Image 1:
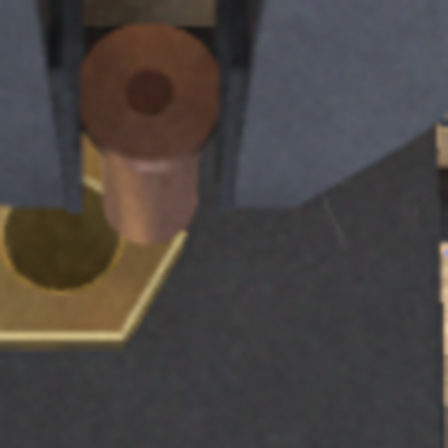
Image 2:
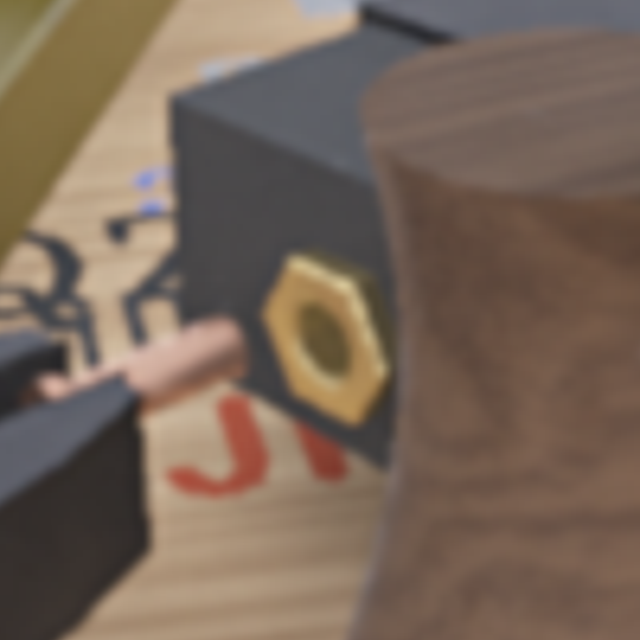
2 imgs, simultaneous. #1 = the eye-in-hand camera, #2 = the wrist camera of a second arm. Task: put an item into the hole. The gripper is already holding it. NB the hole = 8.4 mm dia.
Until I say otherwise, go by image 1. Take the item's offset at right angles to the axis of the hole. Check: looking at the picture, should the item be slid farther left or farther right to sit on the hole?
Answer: Farther left
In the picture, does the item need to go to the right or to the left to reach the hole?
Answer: It needs to go to the left.
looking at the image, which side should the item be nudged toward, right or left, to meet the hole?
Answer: left
